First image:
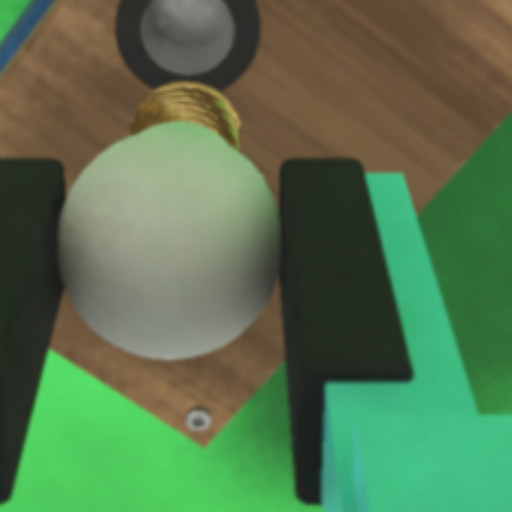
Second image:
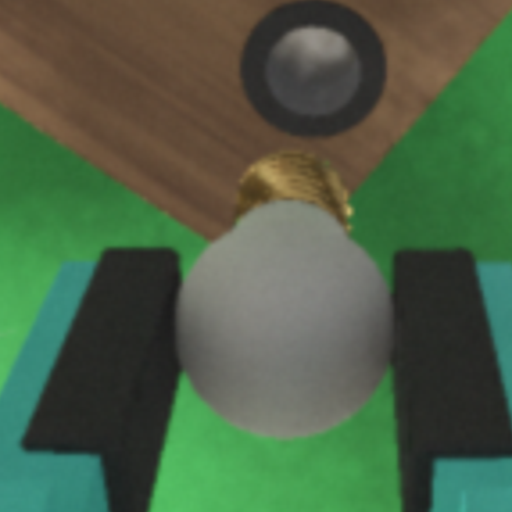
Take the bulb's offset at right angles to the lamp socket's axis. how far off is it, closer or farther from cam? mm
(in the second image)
farther, 1 mm

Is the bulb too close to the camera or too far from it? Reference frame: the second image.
Too far

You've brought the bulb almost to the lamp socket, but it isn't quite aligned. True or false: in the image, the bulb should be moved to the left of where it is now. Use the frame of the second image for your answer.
False
